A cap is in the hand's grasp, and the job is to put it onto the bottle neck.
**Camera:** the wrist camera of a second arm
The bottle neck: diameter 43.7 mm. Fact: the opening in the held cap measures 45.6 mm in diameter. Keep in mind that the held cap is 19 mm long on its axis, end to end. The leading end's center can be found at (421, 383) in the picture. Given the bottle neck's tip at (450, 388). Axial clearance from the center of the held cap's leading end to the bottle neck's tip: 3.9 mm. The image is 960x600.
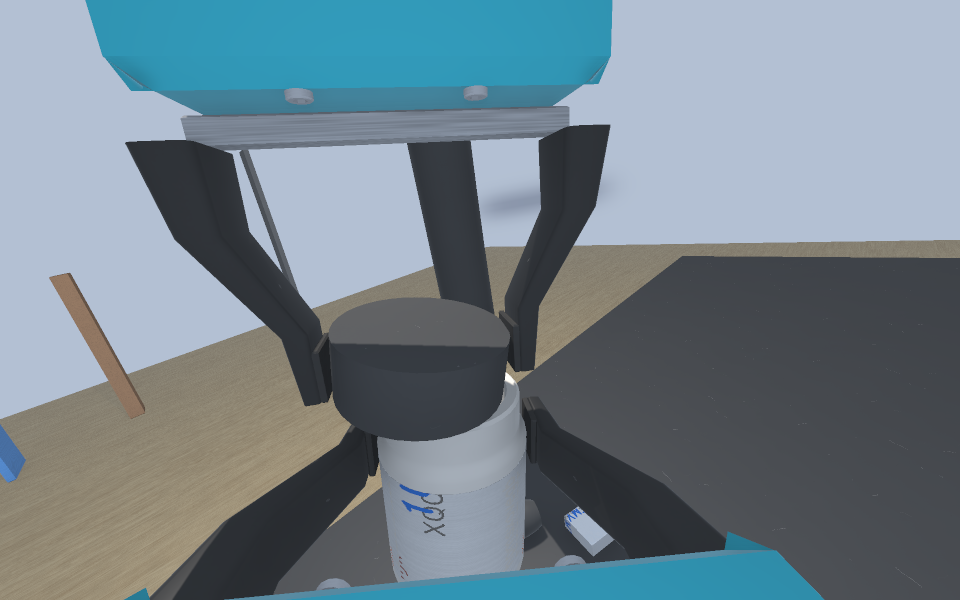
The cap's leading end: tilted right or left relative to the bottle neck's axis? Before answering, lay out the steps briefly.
Leading end at (421, 383)
10 mm back along its center line: (421, 354)
If it were straight, that would be at (418, 353)
The difference has a component of 3.3 px right
At about 3.41 px/mm, that's 3.3 / 3.41 = 1.0 mm
Its back end leans asin(1.0 / 10) = 6° that way, so its leading end points left
Final answer: left
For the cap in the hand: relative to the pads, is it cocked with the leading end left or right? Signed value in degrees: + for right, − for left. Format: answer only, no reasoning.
-8
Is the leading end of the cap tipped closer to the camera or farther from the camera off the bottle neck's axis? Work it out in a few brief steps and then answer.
Leading end at (421, 383)
10 mm back along its center line: (421, 354)
If it were straight, that would be at (418, 353)
The difference has a component of 1.0 px closer to the camera
At about 1.42 px/mm, that's 1.0 / 1.42 = 0.7 mm
Its back end leans asin(0.7 / 10) = 4° that way, so its leading end points farther from the camera
Final answer: farther
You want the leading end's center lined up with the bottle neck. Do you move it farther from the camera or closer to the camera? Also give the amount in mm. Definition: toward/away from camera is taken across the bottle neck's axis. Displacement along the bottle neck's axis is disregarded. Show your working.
Leading end at (421, 383), bottle neck at (450, 388)
Gap along the axis ≈ 3.9 mm
Pushed straight on, it lands at (421, 394)
Its miss has a component of 3.7 px closer to the camera
Scale that way ≈ 1.66 px/mm
Offset = 3.7 / 1.66 = 2.2 mm
Final answer: farther, 2.2 mm
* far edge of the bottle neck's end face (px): (446, 359)
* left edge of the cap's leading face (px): (335, 384)
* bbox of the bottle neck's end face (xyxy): [382, 359, 516, 430]
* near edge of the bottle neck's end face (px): (456, 429)
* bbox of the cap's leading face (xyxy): [333, 345, 502, 441]
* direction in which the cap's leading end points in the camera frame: [-0.08, 0.93, 0.35]
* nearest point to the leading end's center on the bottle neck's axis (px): (449, 377)
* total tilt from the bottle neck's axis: 7 degrees
